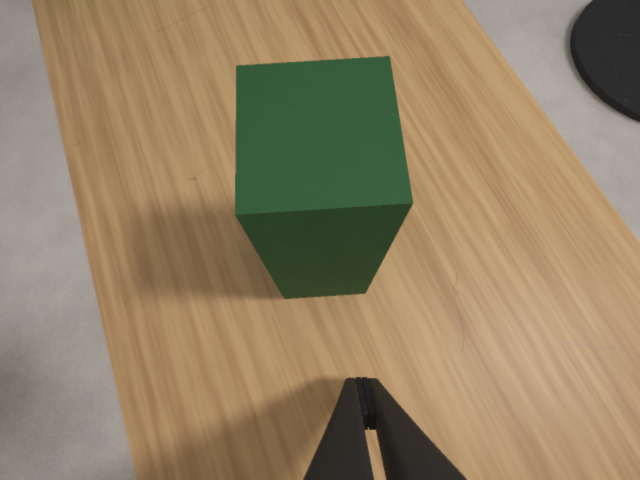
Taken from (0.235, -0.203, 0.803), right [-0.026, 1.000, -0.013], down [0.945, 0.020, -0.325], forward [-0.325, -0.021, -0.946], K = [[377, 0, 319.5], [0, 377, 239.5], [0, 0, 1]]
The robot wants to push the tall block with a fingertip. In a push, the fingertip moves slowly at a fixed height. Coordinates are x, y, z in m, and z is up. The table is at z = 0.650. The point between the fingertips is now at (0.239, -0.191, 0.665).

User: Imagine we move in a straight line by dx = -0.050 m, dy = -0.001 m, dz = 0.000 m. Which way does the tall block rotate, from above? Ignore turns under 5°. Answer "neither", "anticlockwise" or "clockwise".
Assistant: anticlockwise

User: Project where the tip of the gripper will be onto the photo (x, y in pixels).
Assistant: (357, 246)

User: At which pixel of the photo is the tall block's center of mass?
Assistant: (320, 214)
